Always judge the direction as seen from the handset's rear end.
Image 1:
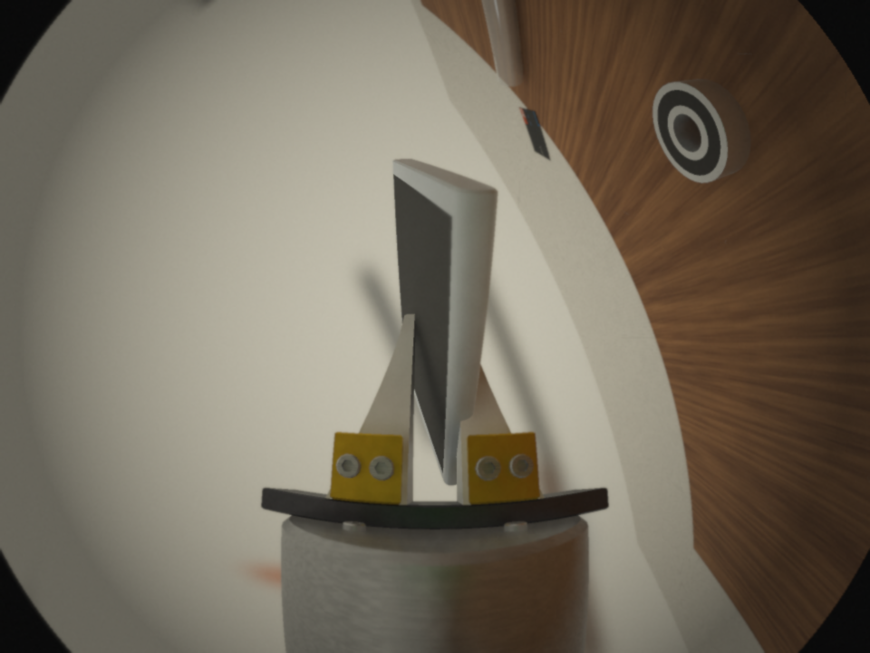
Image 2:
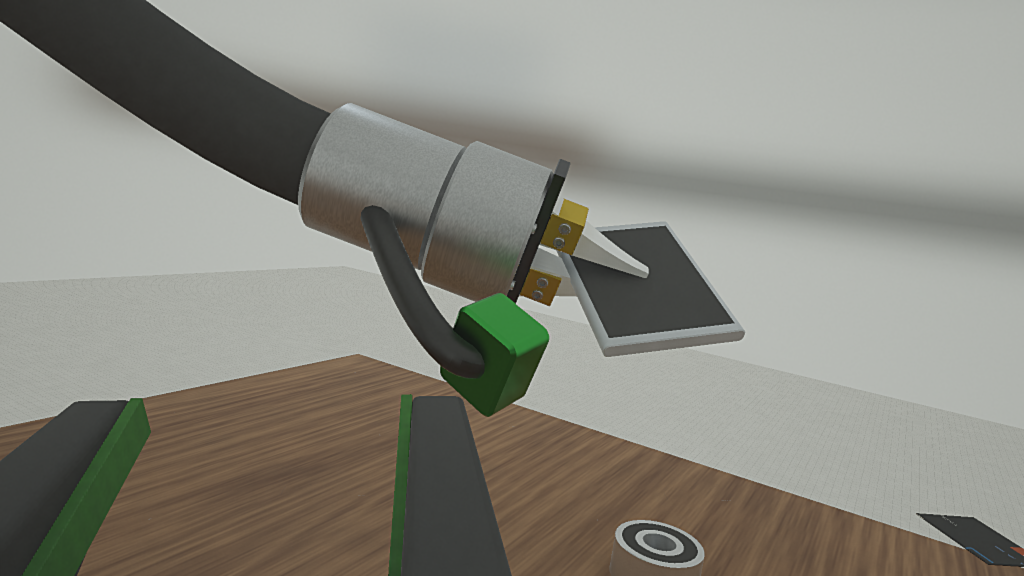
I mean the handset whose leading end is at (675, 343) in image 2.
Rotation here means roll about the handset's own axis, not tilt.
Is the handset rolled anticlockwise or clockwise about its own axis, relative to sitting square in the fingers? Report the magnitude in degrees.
Clockwise, 16°
